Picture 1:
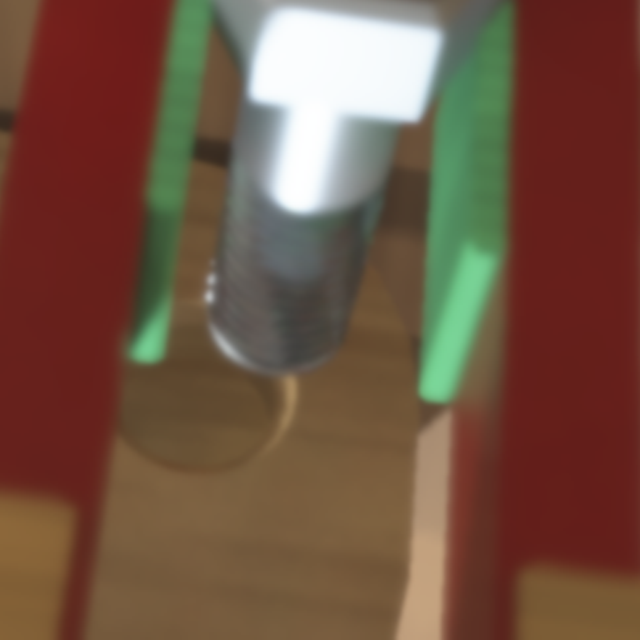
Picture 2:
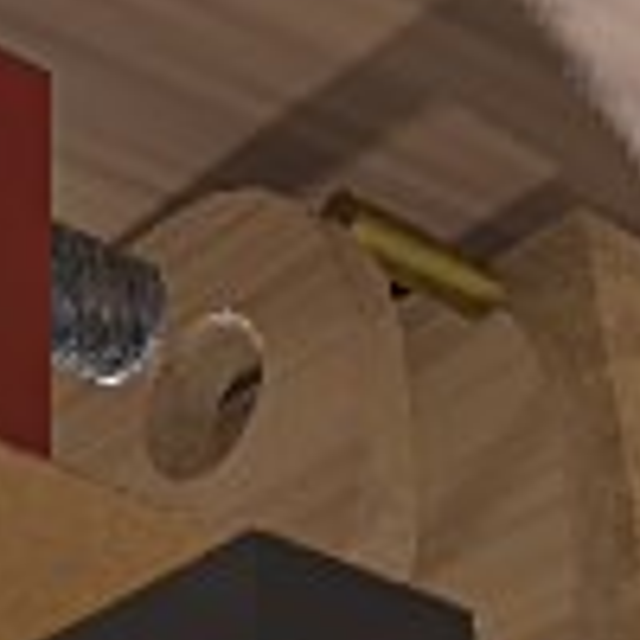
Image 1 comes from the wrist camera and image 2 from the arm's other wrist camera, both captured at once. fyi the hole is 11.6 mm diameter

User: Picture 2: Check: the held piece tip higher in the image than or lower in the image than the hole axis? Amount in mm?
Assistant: higher, 2.7 mm
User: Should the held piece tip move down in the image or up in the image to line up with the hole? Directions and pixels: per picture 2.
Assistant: down
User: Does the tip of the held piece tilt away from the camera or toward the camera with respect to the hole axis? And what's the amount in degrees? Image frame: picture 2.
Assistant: 0°
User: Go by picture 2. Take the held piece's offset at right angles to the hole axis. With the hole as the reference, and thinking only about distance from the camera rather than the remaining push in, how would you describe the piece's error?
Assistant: Closer to the camera than the target
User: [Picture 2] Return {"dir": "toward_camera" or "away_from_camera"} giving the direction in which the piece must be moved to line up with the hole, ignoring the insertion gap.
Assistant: {"dir": "away_from_camera"}
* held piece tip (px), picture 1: (277, 315)
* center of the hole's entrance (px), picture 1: (198, 384)
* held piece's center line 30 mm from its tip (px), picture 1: (334, 48)
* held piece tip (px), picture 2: (128, 325)
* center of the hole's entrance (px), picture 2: (201, 396)
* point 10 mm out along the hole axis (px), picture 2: (104, 354)
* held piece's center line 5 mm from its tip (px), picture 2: (76, 302)
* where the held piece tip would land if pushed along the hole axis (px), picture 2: (240, 375)
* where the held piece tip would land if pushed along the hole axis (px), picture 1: (260, 397)
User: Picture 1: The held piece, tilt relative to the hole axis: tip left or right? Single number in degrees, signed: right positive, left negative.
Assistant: 0
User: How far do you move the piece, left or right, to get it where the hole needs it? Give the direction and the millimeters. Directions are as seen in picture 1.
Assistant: 4.6 mm left
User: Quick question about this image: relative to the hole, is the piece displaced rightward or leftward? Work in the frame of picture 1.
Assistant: It's displaced rightward.
